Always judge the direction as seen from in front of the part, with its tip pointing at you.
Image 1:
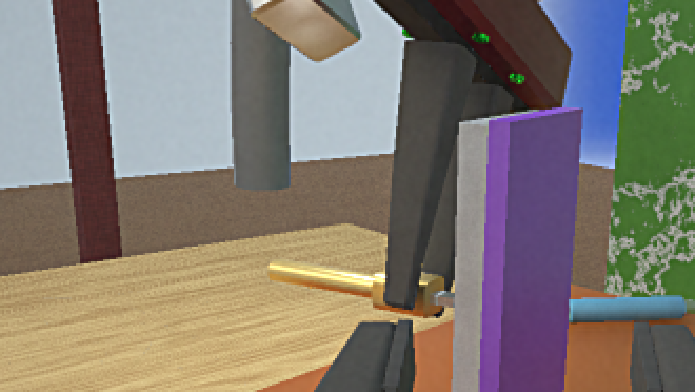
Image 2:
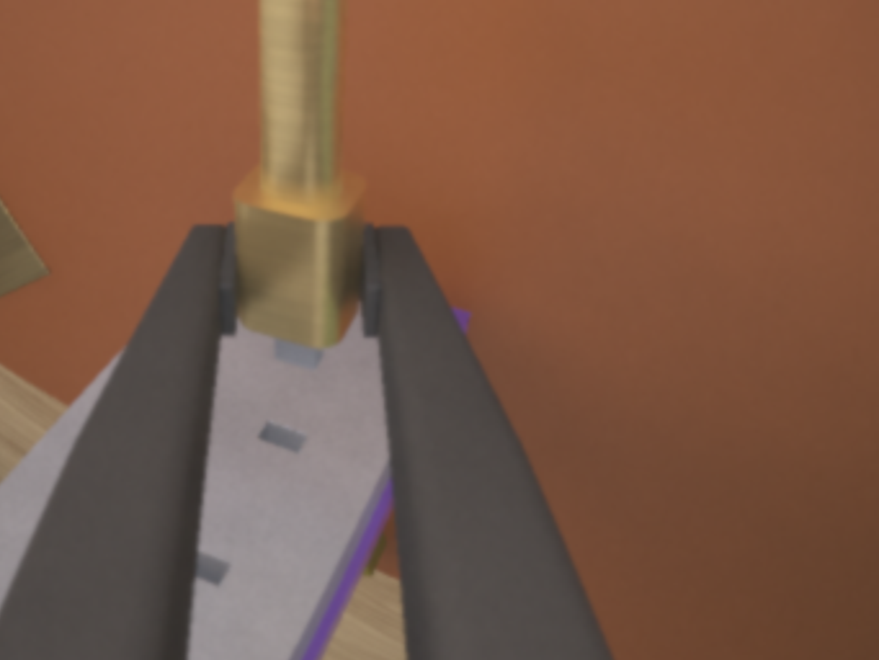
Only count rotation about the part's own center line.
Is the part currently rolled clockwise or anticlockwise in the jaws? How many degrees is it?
Anticlockwise, 22°
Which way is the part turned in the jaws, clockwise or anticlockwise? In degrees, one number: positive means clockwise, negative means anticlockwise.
-22
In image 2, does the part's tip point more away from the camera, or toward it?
Away
